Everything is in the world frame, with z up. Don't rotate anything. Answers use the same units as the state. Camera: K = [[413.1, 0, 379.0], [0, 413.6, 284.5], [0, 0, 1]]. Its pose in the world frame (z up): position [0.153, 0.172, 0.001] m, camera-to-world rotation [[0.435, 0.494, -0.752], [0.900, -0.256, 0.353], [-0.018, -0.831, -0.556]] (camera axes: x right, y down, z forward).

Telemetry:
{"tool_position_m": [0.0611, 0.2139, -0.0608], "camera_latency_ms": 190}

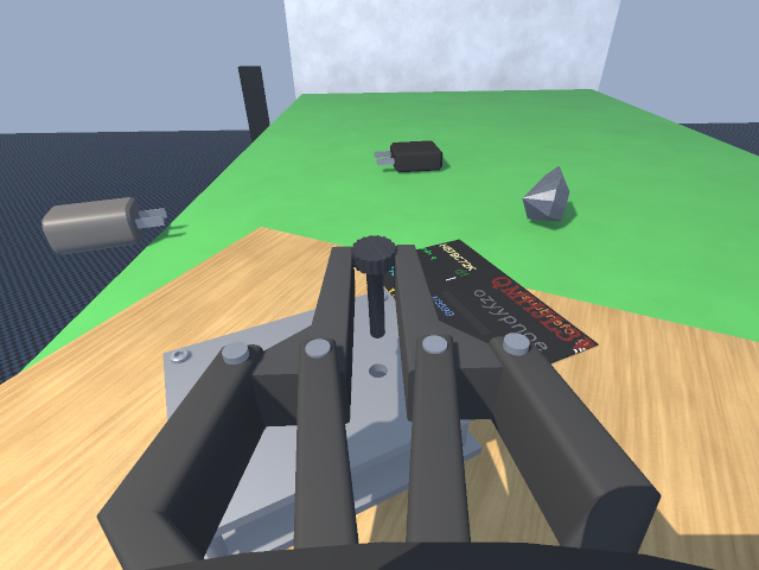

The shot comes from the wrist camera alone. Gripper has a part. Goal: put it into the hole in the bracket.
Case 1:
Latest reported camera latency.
190 ms
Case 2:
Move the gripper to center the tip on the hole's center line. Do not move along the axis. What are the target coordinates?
[0.0632, 0.2128, -0.0608]
